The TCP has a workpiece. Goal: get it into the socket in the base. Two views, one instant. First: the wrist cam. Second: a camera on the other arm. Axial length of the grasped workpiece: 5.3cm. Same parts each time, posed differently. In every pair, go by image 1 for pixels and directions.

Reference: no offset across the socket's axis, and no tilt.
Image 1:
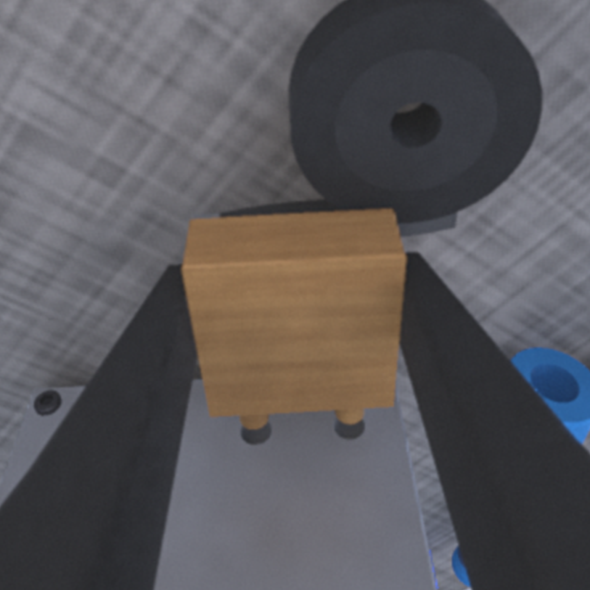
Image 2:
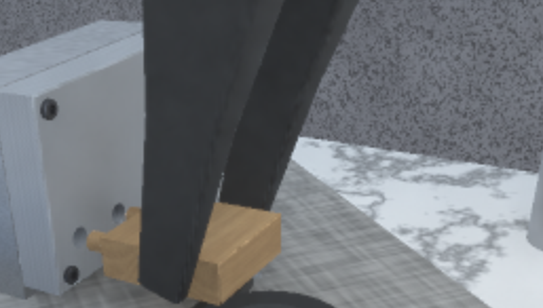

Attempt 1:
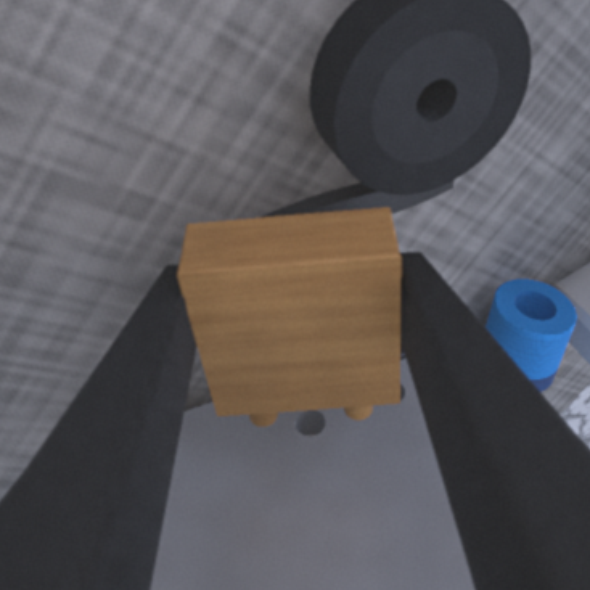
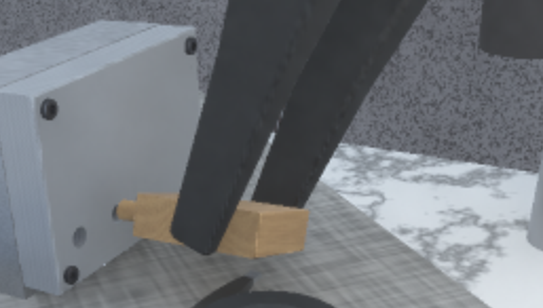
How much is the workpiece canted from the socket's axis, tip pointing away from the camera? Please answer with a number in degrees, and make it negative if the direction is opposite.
1
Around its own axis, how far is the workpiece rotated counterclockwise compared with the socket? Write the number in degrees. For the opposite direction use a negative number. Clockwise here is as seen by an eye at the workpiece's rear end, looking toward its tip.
-21
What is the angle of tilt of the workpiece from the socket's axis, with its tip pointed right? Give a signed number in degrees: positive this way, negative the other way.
2
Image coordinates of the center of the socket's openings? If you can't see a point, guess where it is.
(351, 406)
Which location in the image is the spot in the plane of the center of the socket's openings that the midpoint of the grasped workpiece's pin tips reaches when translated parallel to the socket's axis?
(312, 433)
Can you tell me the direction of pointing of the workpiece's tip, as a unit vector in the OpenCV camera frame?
[0.09, 0.80, 0.59]
